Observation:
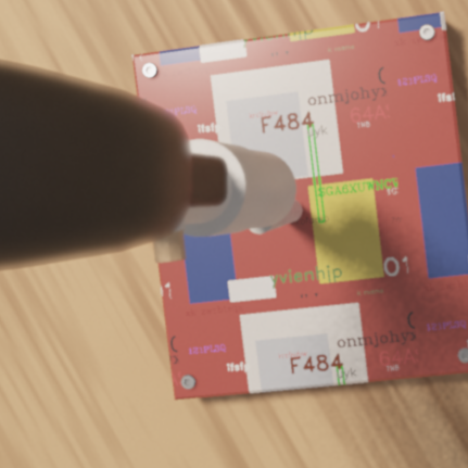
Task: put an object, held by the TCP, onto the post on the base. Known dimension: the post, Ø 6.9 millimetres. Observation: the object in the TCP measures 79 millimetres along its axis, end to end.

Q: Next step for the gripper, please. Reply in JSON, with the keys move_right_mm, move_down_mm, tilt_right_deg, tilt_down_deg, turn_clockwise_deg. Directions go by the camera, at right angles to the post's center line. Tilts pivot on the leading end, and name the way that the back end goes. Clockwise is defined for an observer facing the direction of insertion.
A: {"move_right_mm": -1.8, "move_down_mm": 7.7, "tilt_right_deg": 6, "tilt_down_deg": 2, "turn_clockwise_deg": 0}
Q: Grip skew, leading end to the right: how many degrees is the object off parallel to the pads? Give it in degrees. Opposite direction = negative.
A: 0
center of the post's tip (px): [259, 219]
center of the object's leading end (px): [260, 189]
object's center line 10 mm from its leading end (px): [245, 189]
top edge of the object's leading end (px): [260, 151]
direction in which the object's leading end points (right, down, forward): [0.21, 0.01, 0.98]
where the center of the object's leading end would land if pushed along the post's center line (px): [266, 188]
